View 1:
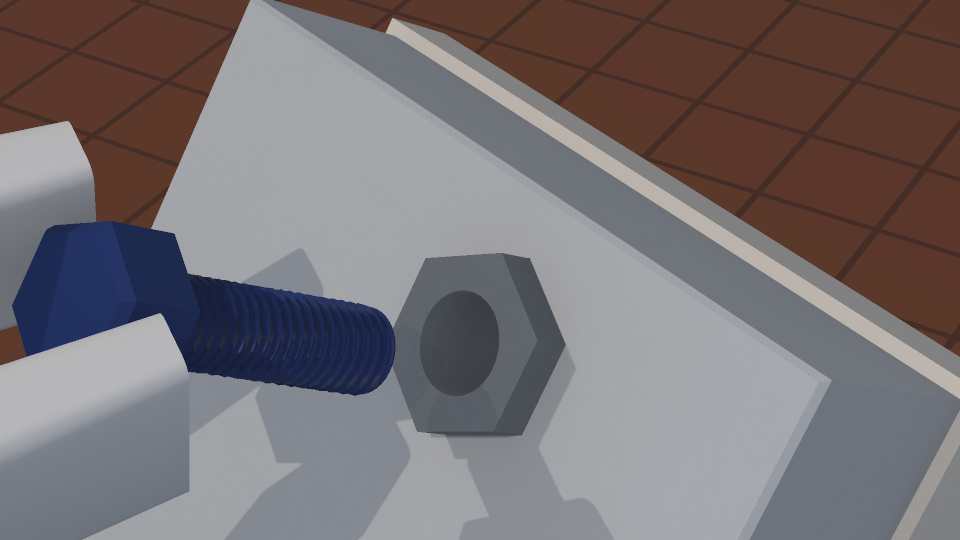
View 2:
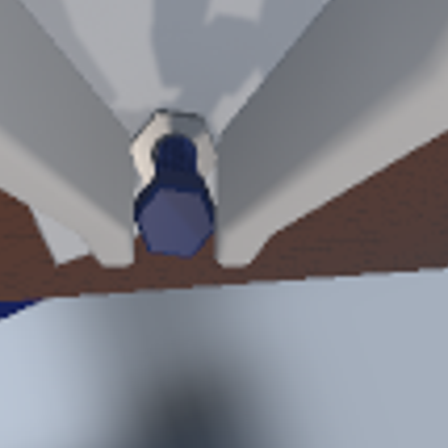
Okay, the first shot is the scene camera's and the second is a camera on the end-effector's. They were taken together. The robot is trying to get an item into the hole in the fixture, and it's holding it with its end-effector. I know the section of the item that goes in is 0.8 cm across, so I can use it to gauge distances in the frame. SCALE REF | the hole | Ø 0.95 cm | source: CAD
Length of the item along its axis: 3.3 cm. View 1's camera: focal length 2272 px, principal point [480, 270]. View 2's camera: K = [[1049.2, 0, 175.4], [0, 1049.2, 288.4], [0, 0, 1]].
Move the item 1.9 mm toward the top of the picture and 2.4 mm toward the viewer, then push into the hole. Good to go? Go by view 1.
Yes. It's already straight, so go ahead.
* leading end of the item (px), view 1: [364, 350]
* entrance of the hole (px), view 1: [458, 343]
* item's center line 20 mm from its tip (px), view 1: [195, 323]
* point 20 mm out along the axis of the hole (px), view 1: [298, 318]
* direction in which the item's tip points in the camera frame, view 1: [0.64, 0.13, 0.76]
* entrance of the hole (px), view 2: [174, 155]
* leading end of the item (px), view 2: [176, 154]
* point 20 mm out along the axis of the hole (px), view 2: [174, 188]
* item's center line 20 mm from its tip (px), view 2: [176, 193]
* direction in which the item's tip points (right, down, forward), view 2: [0.01, -0.45, 0.90]
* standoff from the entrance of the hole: 9.3 mm
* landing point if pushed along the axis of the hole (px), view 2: [176, 140]
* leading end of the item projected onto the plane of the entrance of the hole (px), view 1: [436, 360]
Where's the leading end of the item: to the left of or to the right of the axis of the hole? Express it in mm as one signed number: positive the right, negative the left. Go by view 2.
+0.5
